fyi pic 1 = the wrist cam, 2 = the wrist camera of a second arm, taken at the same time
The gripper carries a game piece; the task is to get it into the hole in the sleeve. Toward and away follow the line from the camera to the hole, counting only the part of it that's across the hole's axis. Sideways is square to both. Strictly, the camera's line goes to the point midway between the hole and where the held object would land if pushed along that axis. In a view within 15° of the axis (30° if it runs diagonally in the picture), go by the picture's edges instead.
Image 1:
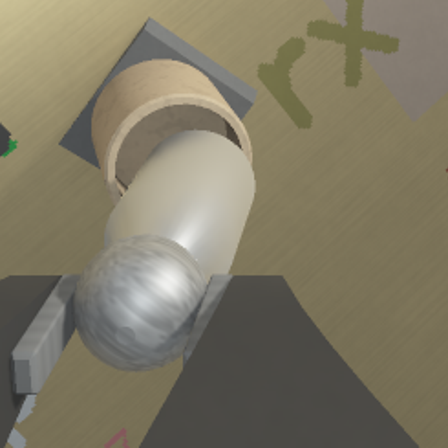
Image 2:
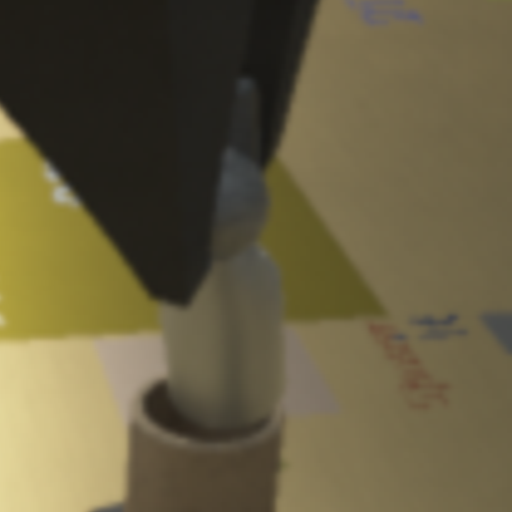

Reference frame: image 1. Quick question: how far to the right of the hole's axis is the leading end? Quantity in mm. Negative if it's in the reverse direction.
+1.0

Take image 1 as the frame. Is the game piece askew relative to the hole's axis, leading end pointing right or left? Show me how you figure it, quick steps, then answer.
Leading end at [198, 182]
30 mm back along its center line: [145, 295]
If it were straight, that would be at [252, 284]
The difference has a component of 100.7 px left
At about 10.36 px/mm, that's 100.7 / 10.36 = 9.7 mm
Its rear end leans asin(9.7 / 30) = 19° that way, so its leading end points right
Answer: right

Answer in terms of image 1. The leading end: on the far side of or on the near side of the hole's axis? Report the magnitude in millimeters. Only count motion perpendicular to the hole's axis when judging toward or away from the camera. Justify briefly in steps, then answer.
Image 1: leading end at [198, 182], hole at [180, 165]
Image 2: leading end at [228, 385], hole at [208, 406]
Let g be the gap along the axis, d the offset away from image 1's camera, and s the offset to the right in image 1
s ≈ 1.0 mm
In image 1 it looks 3.0 mm out along the axis: 0.37 g + 0.93 d - 0.01 s = 3.0
In image 2 it looks 2.7 mm out along the axis: 0.85 g + 0.02 d + 0.52 s = 2.7
Solving: g = 2.5 mm, d = 2.2 mm
Answer: 2.2 mm to the far side
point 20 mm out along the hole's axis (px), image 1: [210, 224]
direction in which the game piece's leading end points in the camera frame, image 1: [0.00, -0.21, 0.98]
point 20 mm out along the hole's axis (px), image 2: [220, 261]
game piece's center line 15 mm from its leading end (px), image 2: [220, 303]
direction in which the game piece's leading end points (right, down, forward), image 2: [0.02, 0.73, 0.69]
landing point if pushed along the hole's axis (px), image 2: [226, 402]
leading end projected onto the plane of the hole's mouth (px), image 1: [195, 176]

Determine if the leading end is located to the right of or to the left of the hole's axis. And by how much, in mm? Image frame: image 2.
2.2 mm right

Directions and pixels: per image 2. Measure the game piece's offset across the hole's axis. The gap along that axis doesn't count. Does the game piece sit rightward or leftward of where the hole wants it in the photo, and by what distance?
Rightward, 2.2 mm
